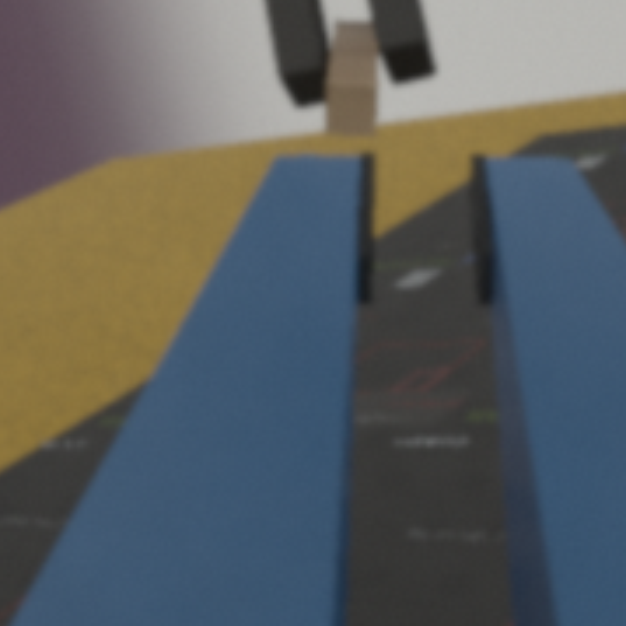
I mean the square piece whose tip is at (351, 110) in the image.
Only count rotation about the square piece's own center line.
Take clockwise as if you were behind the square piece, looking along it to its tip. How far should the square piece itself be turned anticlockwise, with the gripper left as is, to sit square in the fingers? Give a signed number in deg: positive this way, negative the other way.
-17.6

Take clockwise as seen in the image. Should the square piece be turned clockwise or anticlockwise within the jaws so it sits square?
anticlockwise

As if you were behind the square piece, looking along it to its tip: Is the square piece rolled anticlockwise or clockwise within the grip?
anticlockwise

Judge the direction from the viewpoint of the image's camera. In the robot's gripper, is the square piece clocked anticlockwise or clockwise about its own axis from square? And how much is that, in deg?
17.6° clockwise
